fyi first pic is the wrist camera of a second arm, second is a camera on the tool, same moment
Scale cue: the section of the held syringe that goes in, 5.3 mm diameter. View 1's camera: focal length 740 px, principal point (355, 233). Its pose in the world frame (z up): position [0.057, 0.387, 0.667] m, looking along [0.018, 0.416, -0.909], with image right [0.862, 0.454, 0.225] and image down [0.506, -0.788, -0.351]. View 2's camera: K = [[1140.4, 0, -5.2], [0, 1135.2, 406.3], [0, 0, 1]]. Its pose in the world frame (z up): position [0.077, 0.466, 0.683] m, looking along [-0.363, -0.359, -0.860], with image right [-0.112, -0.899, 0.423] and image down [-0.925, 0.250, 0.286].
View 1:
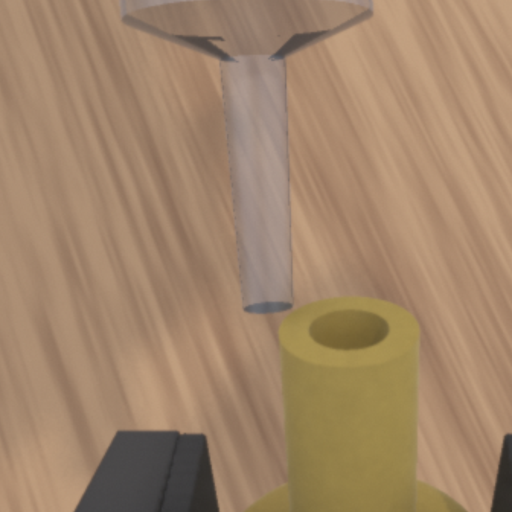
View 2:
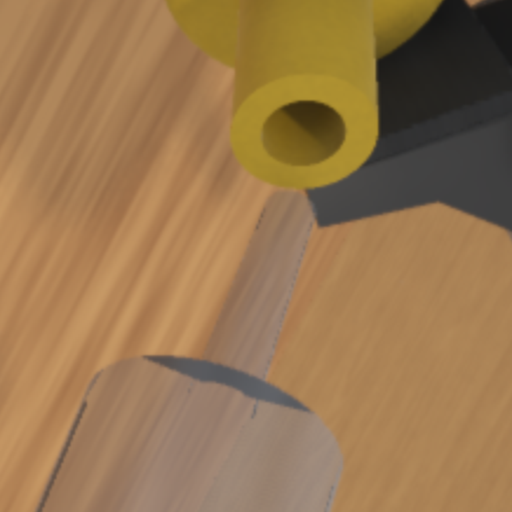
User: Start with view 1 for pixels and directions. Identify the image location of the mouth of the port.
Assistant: (349, 328)
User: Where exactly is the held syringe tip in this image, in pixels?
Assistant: (268, 307)
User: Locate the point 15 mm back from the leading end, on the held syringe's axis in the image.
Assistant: (256, 125)
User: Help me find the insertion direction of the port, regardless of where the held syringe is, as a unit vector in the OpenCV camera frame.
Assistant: [0.02, 0.92, 0.38]
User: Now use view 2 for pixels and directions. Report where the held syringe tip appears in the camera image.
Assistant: (290, 208)
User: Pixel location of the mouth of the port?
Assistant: (303, 134)
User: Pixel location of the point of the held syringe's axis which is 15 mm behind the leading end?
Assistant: (240, 348)
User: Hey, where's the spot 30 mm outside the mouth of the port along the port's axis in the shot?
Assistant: (299, 435)
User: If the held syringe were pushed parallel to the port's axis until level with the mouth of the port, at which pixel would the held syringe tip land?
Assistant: (290, 202)
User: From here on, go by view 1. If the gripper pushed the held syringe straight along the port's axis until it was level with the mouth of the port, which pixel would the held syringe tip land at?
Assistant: (268, 314)
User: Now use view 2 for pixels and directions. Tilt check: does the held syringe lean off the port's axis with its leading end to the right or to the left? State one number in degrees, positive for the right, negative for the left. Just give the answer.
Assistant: 13.8
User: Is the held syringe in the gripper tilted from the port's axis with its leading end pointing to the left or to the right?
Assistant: Right
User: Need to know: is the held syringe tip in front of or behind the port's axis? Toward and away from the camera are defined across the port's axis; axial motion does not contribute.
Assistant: Behind
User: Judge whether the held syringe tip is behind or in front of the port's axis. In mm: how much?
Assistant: 7 mm behind
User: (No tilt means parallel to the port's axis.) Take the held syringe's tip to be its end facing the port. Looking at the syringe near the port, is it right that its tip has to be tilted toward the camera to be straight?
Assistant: No
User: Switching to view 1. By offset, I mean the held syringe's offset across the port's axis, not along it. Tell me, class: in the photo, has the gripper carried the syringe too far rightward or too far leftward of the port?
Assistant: It has carried it too far leftward.
